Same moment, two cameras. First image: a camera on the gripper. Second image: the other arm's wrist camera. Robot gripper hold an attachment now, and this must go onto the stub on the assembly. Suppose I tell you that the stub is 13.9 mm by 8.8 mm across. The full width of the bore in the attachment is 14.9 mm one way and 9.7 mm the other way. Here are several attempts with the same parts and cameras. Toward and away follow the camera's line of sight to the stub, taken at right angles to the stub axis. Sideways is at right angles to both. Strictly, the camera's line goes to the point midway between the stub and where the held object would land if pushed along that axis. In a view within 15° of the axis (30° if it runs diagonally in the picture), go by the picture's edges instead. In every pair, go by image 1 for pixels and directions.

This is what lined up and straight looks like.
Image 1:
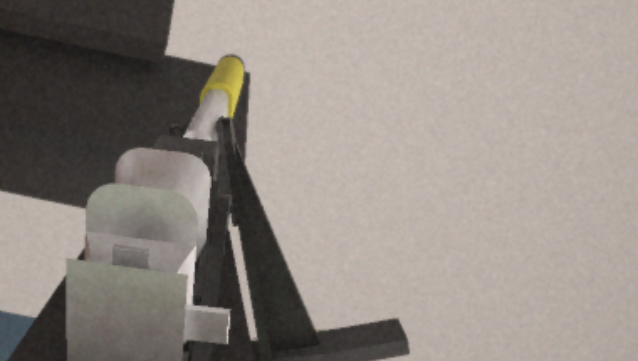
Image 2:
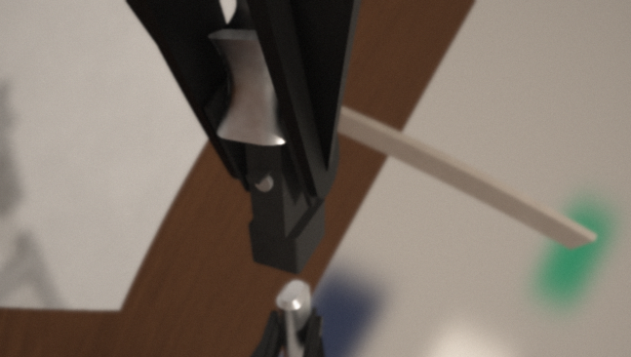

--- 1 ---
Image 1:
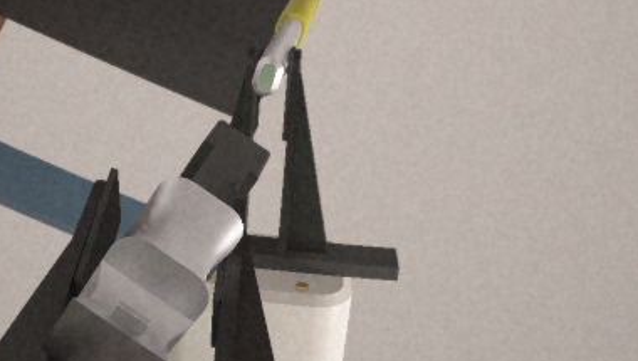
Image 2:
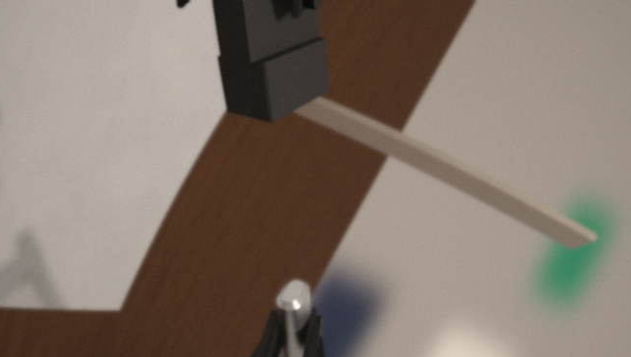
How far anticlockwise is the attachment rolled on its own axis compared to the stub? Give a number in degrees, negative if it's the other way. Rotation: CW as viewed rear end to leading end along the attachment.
-15.0
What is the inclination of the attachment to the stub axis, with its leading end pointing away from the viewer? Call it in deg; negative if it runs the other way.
-4.2
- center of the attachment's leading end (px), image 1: (225, 164)

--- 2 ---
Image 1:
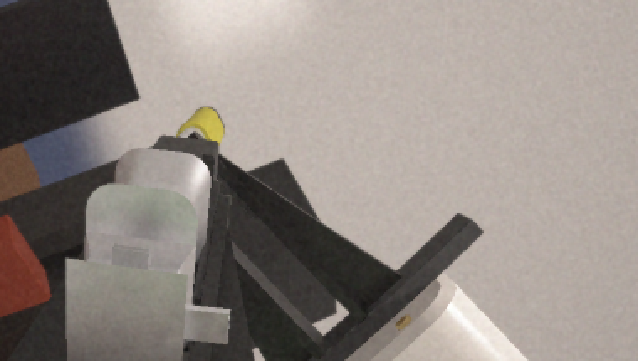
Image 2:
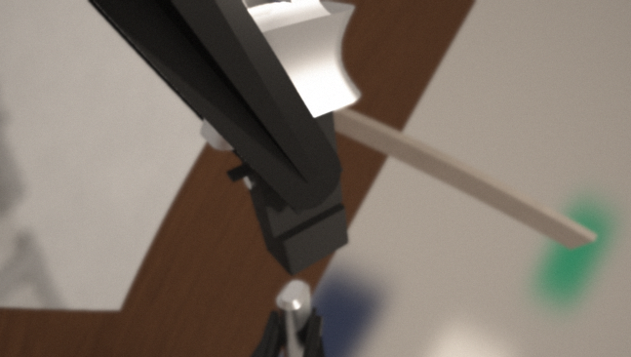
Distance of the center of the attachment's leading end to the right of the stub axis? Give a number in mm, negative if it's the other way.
4.7
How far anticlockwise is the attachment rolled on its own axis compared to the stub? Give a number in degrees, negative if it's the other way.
-33.8
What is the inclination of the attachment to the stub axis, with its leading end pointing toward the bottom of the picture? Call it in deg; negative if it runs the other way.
-7.7
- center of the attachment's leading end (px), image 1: (186, 177)
